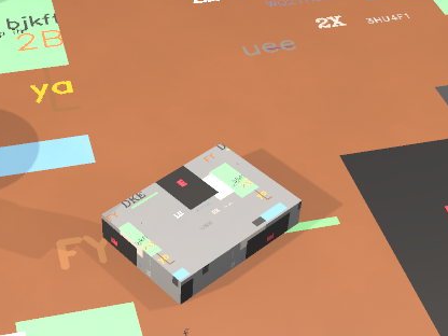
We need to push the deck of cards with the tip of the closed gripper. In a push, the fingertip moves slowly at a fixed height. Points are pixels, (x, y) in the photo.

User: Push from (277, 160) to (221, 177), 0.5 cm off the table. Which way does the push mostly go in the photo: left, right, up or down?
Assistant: left

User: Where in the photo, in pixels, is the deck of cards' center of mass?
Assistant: (201, 218)

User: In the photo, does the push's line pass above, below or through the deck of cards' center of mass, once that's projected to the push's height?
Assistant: Above it

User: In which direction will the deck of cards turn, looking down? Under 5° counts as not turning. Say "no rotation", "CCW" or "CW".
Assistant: CCW
